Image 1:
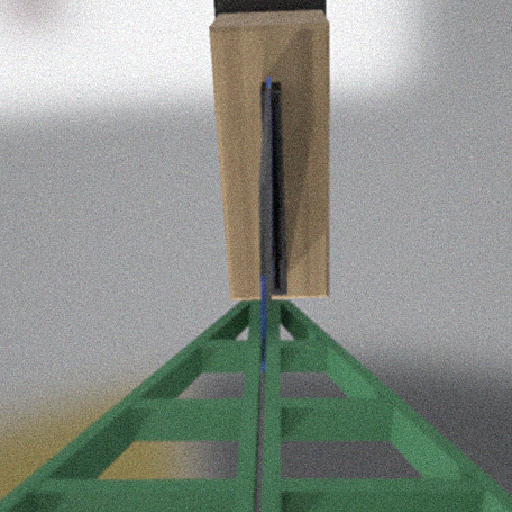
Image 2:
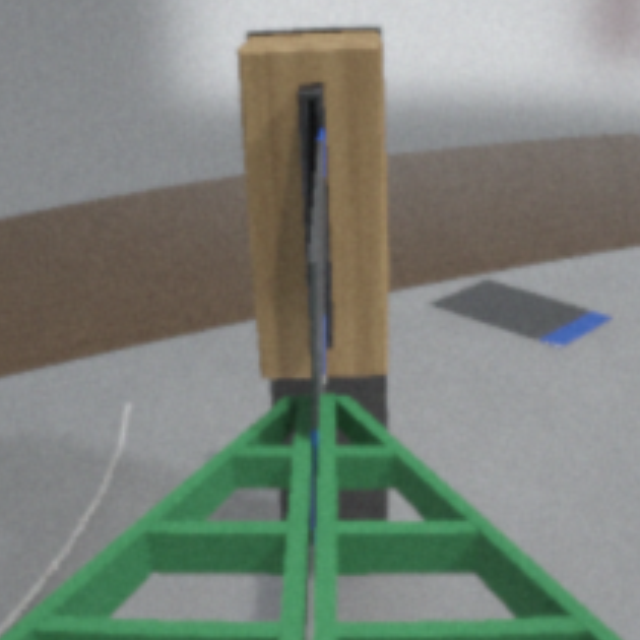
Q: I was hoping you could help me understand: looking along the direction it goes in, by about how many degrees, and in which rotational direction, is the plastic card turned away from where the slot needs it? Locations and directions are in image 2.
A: 2° clockwise

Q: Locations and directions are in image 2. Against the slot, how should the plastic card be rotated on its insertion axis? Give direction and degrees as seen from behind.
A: Anticlockwise 2°

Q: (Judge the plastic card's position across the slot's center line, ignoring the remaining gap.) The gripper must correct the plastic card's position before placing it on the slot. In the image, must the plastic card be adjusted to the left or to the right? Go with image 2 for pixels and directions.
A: To the left

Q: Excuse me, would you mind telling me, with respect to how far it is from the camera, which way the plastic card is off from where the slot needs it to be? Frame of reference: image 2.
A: Too far from the camera

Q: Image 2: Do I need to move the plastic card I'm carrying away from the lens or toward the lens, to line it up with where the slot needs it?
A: I need to move it toward the lens.
